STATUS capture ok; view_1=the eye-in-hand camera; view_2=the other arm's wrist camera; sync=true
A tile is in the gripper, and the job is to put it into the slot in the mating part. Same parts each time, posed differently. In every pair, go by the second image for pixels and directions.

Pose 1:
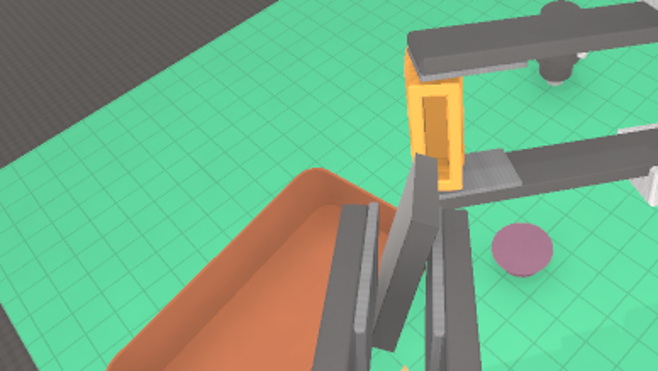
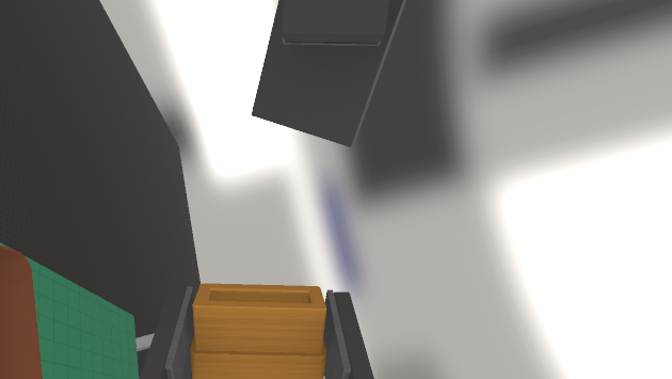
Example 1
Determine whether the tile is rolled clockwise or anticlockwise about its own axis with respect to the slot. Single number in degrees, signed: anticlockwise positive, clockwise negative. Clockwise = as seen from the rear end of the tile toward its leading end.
-20.9
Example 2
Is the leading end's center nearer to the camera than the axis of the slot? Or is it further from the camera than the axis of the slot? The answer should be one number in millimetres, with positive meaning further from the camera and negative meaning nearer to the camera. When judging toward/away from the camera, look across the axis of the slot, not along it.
7.6
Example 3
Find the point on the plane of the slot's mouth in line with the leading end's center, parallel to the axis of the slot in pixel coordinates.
(291, 286)

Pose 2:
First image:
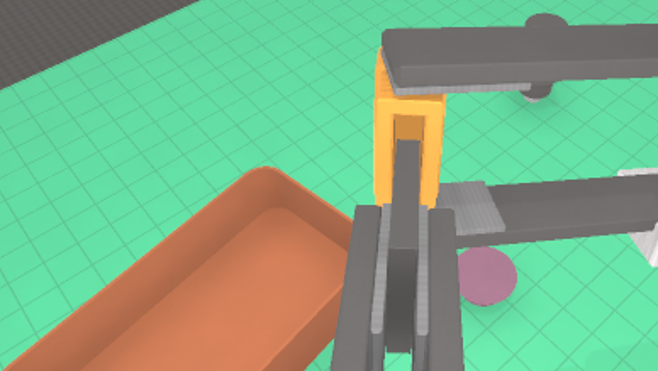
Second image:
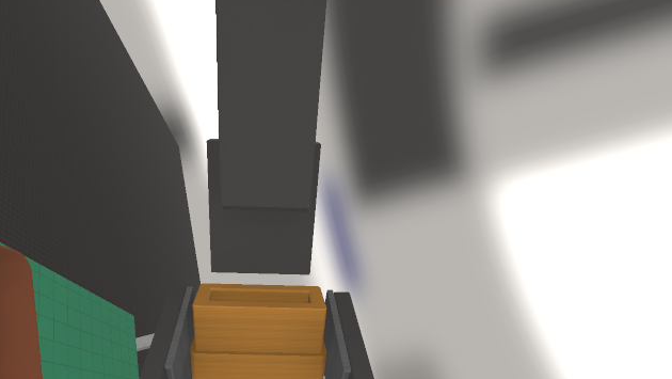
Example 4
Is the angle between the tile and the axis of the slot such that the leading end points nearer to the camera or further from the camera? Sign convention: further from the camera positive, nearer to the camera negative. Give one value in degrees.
0.0
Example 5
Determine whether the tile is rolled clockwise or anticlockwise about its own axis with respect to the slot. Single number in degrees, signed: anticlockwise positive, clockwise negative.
0.0
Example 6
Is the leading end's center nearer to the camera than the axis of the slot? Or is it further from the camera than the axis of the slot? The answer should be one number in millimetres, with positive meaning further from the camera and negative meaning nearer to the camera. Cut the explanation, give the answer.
0.0
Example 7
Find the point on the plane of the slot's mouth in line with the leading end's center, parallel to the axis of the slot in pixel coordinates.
(260, 295)
